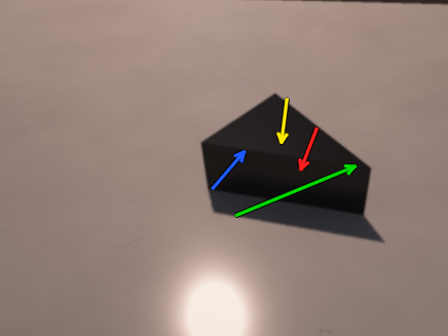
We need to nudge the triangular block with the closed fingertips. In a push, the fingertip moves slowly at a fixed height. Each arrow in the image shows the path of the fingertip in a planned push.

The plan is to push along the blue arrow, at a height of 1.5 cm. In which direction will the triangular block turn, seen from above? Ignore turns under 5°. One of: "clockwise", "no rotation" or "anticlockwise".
clockwise
